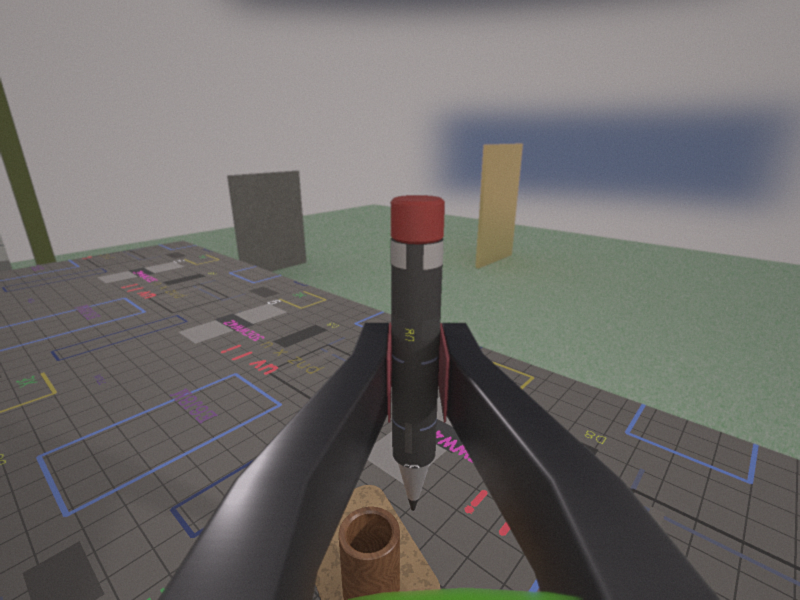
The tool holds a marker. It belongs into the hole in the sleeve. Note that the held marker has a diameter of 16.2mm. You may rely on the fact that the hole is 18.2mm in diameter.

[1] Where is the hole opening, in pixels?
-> (369, 530)
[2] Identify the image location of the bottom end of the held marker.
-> (413, 509)
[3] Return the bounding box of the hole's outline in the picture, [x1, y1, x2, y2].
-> [346, 512, 391, 551]
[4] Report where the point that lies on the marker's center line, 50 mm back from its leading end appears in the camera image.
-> (414, 403)
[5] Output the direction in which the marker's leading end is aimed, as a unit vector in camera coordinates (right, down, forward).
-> [0.00, 0.93, 0.36]
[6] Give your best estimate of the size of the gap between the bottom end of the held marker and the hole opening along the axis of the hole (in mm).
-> 8 mm
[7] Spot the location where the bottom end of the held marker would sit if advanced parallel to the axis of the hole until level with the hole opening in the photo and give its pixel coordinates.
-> (412, 524)
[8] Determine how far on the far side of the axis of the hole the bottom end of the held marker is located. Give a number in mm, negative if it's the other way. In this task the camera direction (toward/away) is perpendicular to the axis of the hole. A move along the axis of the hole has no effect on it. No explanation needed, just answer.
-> 2
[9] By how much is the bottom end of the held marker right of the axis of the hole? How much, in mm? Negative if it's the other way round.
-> 18
